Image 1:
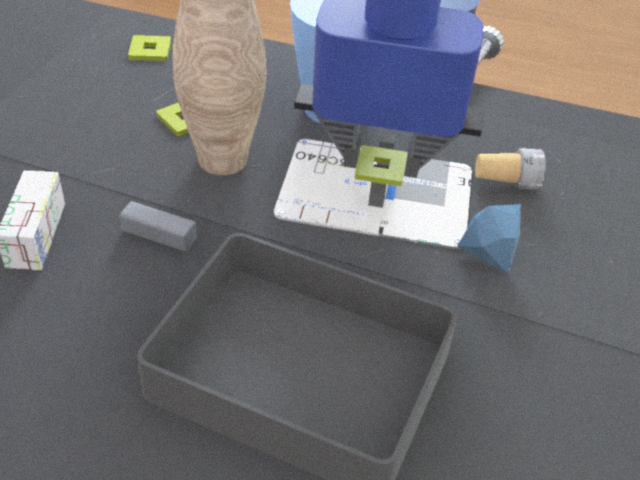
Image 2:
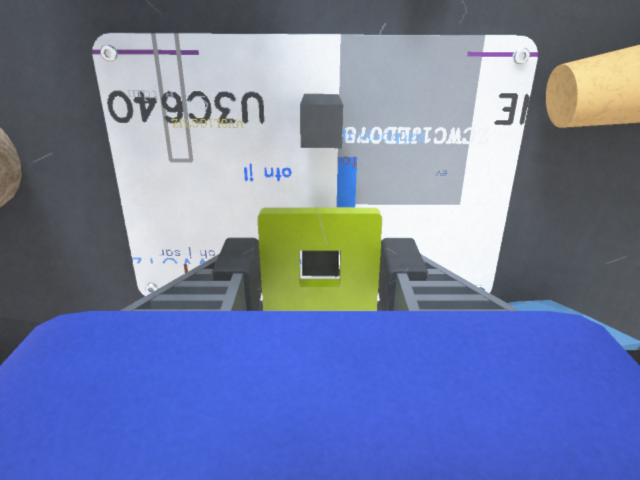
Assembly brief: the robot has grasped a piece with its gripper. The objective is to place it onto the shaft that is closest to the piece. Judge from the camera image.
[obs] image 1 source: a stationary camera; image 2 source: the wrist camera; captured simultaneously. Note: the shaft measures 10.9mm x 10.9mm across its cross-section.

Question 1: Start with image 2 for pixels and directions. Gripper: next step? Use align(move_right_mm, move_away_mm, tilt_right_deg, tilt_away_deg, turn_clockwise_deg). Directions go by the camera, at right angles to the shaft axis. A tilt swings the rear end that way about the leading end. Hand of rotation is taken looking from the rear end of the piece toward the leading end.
align(0.1, 0.2, 0, 0, 0)
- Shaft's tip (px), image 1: (380,169)
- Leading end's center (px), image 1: (380,168)
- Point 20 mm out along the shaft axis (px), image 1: (383,147)
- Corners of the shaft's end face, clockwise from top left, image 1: (374,164), (389,166), (387,176), (372,173)
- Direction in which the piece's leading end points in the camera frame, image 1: [-0.05, 0.72, 0.69]
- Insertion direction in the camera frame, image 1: [-0.05, 0.72, 0.69]
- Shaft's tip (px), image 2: (320,259)
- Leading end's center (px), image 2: (319,261)
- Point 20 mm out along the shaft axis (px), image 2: (320,296)
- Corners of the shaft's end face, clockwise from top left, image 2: (301,242), (339,243), (338,276), (302,276)
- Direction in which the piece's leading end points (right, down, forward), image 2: [0.00, -0.41, 0.91]
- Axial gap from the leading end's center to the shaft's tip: 1.3 mm
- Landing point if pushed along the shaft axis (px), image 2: (319,259)
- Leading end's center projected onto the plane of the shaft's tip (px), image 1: (380,169)

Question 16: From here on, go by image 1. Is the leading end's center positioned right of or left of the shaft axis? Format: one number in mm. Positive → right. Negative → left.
-0.1
